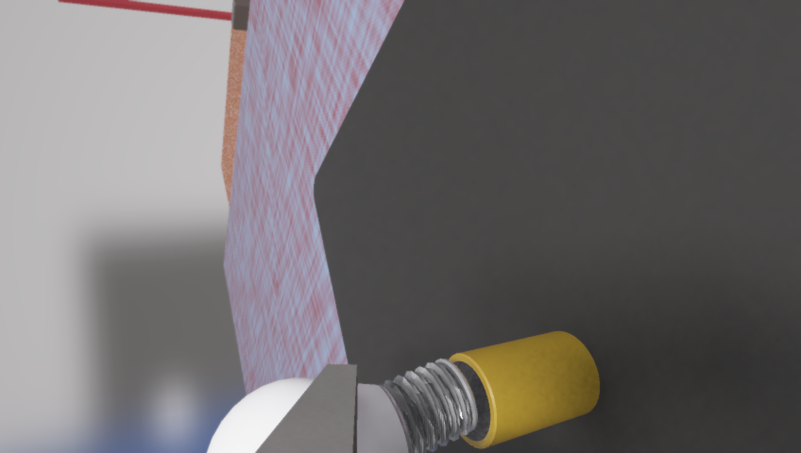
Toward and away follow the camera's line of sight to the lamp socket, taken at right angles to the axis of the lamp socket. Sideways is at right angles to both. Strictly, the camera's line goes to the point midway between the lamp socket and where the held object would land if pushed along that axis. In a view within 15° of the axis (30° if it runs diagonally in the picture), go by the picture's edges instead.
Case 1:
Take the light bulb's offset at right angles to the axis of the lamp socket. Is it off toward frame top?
Yes
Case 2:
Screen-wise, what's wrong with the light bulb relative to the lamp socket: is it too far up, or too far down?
It's too far up on the screen.
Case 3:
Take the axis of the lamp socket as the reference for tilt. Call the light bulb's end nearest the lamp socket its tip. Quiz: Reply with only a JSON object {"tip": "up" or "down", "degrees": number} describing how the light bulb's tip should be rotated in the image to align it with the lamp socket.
{"tip": "down", "degrees": 8.2}
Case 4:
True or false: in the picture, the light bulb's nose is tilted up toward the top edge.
True
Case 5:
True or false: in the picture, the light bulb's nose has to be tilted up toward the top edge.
False
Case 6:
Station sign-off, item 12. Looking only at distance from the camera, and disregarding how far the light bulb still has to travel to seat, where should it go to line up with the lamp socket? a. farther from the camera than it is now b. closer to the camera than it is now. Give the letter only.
a
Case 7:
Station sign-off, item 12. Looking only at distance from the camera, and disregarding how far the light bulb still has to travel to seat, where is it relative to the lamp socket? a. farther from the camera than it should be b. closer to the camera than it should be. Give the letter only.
b
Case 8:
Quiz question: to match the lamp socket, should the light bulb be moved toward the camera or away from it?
Away from it
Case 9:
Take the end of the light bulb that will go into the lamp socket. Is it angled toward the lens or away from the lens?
Toward the lens
